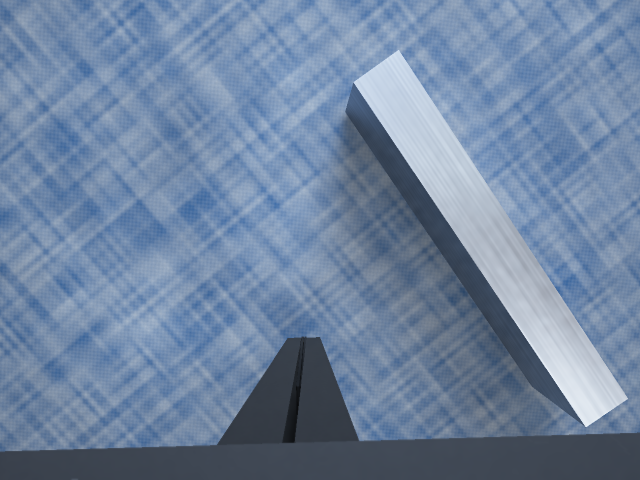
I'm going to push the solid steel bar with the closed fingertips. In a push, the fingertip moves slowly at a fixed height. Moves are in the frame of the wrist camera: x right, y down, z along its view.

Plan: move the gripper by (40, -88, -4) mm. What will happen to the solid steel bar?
It slides, and turns clockwise by about 15° (seen from above).
